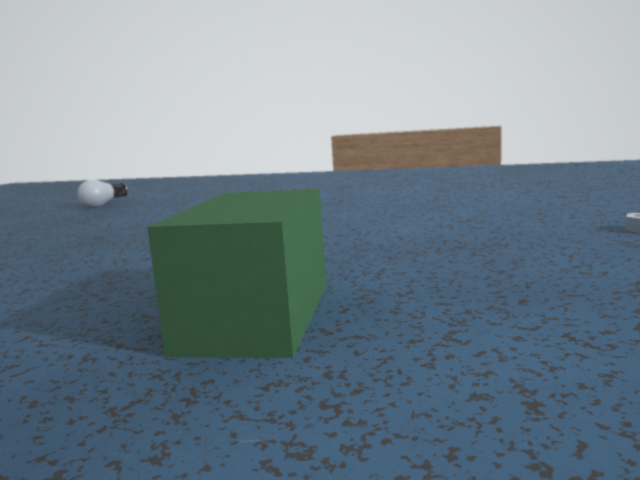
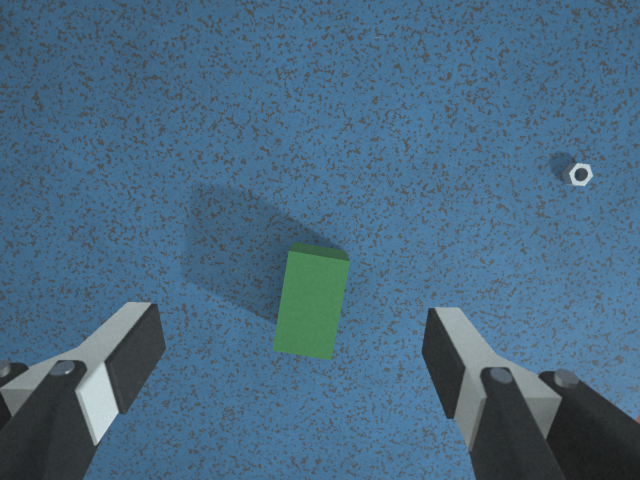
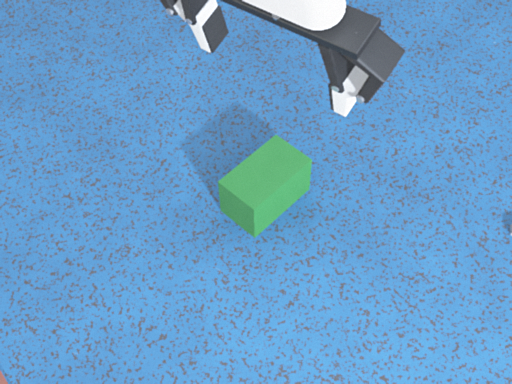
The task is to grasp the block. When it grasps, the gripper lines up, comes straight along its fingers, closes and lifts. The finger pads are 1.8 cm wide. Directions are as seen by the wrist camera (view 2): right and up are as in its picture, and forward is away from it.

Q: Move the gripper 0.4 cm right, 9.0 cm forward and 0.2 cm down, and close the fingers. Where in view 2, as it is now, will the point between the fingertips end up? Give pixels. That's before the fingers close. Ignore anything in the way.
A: (311, 292)

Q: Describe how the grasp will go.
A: It's held firmly, and lifts cleanly.

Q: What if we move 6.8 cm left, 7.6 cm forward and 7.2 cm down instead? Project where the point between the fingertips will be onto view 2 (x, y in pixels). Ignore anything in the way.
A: (180, 424)

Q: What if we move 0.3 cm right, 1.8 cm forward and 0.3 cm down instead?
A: (306, 324)
